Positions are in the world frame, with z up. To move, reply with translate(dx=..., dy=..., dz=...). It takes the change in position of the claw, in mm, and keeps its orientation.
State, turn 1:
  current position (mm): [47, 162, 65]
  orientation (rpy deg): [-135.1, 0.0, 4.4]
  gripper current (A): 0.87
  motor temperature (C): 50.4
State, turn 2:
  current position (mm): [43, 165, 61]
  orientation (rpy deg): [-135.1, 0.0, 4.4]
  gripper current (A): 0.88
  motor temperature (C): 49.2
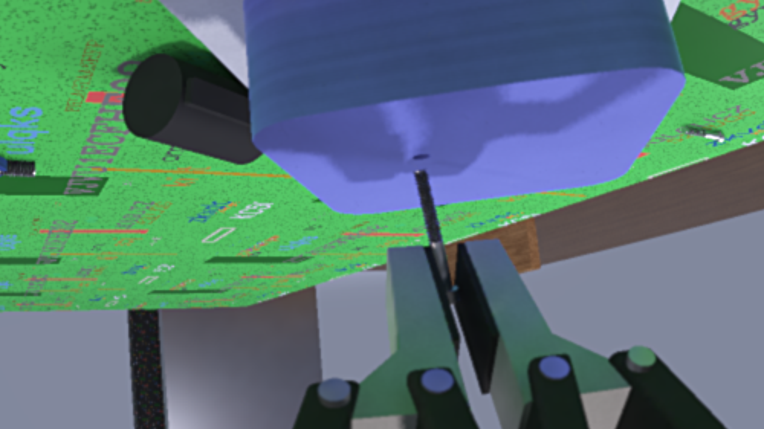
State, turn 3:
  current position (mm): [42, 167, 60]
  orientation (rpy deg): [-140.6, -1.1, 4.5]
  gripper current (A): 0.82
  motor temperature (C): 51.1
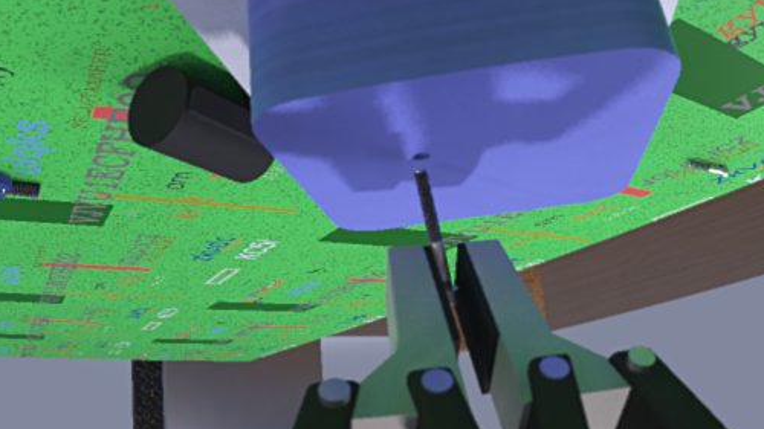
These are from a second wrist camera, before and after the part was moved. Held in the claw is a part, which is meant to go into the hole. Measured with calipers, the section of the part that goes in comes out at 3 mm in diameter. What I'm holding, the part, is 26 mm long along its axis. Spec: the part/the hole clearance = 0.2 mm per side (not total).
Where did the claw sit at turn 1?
[47, 162, 65]
